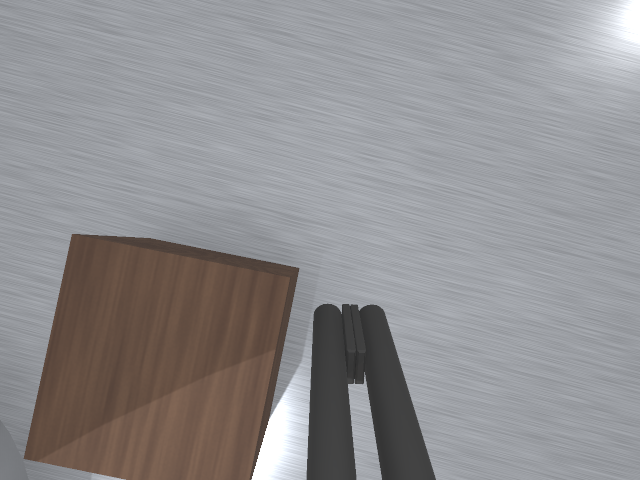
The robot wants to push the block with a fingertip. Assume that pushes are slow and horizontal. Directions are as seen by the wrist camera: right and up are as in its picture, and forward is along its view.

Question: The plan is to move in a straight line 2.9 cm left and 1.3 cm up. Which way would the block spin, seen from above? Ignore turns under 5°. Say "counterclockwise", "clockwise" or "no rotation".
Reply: counterclockwise

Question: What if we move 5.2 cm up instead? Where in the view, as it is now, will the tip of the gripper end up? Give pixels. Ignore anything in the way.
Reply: (349, 160)

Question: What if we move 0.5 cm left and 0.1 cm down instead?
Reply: (334, 320)
